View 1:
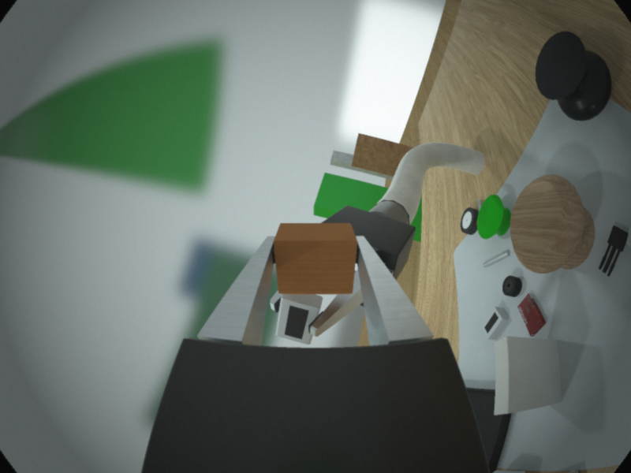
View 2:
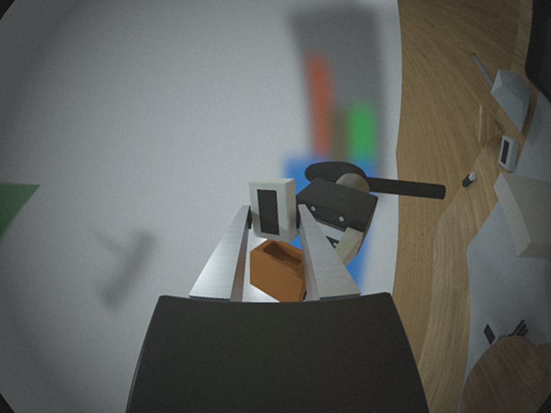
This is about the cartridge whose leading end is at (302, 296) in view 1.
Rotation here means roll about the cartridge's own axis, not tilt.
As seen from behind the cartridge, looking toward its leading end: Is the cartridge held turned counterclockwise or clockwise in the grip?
Clockwise

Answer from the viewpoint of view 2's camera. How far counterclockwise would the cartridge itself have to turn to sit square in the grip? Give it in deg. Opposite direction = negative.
+27

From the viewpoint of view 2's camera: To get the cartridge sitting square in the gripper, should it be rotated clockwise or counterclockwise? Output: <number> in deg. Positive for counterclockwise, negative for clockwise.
+27
